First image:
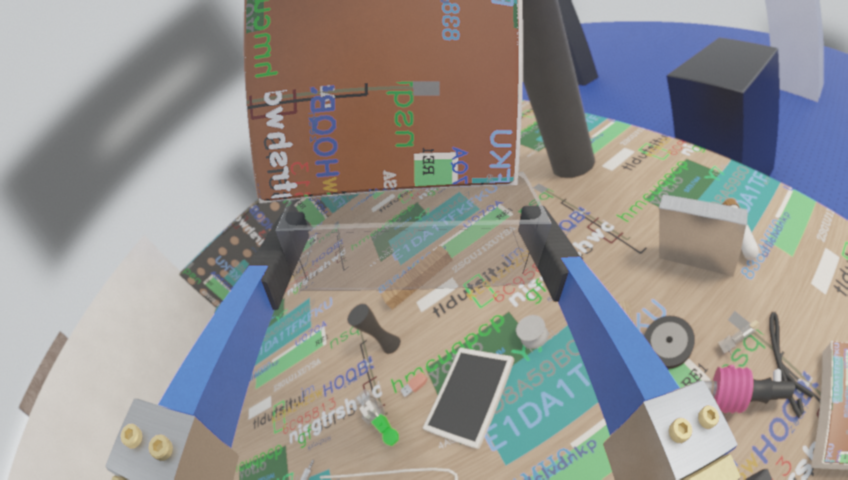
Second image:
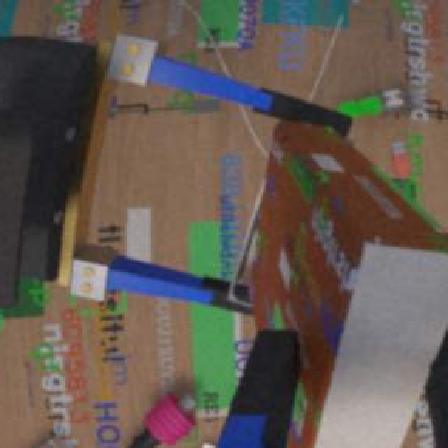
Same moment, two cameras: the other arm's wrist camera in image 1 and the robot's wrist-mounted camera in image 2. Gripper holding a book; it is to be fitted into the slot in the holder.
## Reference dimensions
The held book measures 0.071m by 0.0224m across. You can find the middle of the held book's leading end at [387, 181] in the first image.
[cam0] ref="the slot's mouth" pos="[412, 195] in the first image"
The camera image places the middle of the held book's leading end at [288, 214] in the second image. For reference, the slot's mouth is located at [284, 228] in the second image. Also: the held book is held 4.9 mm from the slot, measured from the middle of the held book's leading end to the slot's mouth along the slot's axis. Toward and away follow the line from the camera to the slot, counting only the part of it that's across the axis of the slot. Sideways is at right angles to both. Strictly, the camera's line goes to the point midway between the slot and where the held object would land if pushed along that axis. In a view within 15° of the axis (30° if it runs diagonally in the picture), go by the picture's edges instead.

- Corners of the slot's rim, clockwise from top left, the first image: [303, 178], [521, 173], [545, 219], [281, 226]
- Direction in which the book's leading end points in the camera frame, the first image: [0.01, 0.91, 0.41]
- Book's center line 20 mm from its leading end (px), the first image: [384, 111]
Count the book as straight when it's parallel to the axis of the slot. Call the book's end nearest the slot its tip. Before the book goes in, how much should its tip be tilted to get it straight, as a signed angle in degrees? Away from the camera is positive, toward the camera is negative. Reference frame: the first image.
+18°
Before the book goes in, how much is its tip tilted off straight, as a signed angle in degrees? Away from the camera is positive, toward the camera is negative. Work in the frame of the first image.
-18°
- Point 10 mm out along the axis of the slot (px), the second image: [280, 235]
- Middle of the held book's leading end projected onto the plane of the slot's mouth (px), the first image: [388, 196]
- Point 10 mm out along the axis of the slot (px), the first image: [412, 165]
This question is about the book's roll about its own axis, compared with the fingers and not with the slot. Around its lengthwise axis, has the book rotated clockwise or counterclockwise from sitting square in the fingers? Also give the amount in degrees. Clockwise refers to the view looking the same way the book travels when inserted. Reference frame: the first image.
14 degrees clockwise
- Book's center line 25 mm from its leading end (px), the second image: [300, 241]
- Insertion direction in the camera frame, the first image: [0.00, 0.74, 0.67]
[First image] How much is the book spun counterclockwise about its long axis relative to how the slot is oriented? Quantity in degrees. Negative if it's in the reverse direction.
+9
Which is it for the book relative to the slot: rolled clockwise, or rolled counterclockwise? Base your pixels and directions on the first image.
Counterclockwise
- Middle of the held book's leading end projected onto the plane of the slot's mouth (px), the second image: [290, 211]
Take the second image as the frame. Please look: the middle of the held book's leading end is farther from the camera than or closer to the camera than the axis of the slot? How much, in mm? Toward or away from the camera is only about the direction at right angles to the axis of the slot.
7.2 mm closer
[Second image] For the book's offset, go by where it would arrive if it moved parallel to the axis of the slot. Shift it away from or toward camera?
Away
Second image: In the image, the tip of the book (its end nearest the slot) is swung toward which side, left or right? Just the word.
left
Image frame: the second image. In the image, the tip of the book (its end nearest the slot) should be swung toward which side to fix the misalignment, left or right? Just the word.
right
